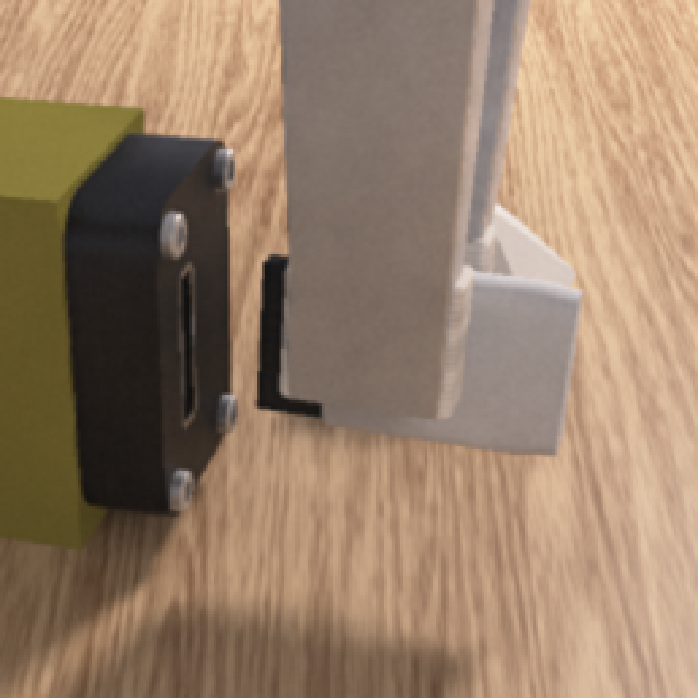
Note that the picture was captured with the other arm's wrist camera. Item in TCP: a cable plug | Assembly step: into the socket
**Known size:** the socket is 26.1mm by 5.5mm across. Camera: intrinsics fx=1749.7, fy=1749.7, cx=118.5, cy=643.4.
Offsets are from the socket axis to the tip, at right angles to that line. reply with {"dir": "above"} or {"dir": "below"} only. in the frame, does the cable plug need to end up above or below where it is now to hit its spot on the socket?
{"dir": "below"}
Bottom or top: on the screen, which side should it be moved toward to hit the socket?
bottom
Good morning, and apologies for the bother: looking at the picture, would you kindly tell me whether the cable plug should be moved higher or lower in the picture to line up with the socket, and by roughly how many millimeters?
Lower, by 4 mm
